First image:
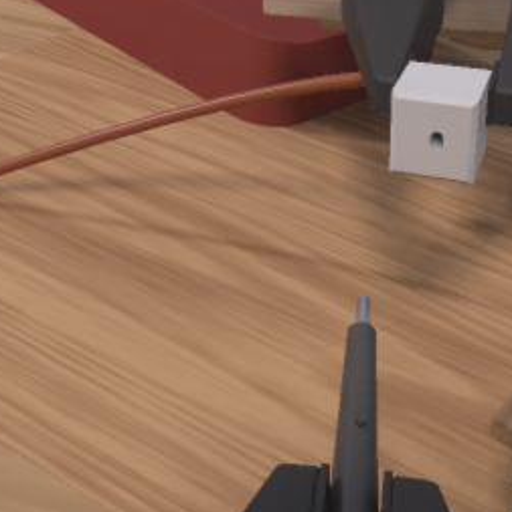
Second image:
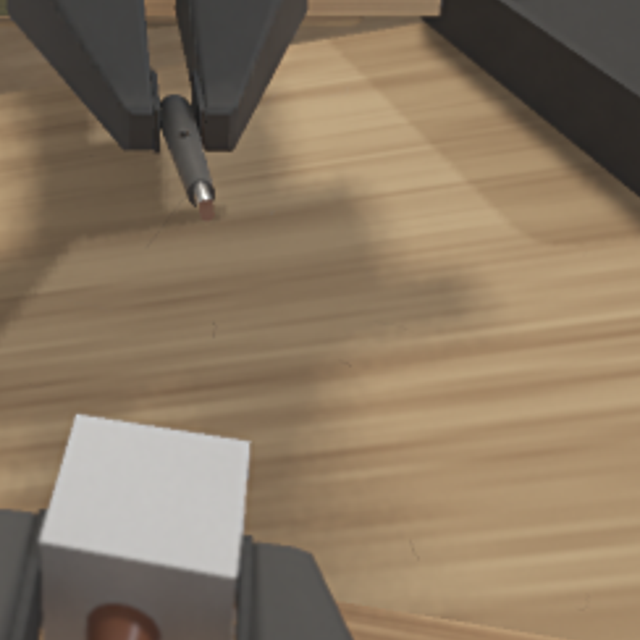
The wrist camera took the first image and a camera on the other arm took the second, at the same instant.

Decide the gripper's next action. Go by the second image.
Tilt the held insert's tail end 12° to the right and 11° toward the viewer, pivoting on its tip. Turn it 10° anticlockwise, as seen from its tail end. Shift the held insert 1.0 mm toward the viewer. Then slide it straight in.

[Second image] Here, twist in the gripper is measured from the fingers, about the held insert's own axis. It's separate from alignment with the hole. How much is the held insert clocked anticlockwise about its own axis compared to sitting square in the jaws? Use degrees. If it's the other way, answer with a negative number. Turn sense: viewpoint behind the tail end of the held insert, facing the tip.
-9
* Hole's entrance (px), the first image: (436, 140)
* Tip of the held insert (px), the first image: (363, 303)
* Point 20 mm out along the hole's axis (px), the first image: (412, 192)
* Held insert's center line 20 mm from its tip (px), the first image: (357, 426)
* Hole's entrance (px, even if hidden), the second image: (151, 487)
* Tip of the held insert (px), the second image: (206, 210)
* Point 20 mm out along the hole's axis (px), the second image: (177, 352)
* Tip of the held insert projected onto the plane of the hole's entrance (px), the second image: (151, 495)
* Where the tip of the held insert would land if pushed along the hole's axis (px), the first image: (436, 145)
